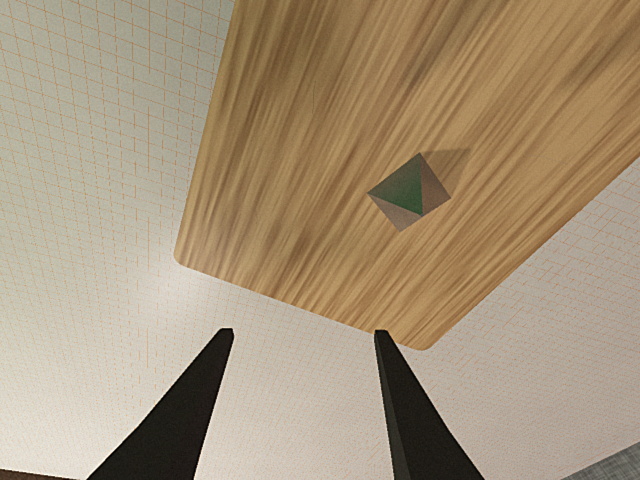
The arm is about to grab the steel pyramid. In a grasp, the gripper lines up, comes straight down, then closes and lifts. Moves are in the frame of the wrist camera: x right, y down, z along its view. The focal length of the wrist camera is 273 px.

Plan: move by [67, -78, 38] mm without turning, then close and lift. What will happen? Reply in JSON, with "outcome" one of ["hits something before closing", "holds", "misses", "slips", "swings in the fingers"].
{"outcome": "slips"}

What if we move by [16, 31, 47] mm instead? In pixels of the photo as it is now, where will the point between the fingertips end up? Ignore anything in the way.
[332, 357]

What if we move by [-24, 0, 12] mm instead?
[256, 324]

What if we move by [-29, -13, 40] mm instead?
[258, 288]

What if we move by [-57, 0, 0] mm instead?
[176, 332]

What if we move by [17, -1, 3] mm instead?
[340, 329]

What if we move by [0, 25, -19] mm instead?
[300, 416]

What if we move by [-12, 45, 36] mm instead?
[287, 389]

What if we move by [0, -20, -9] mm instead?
[302, 293]
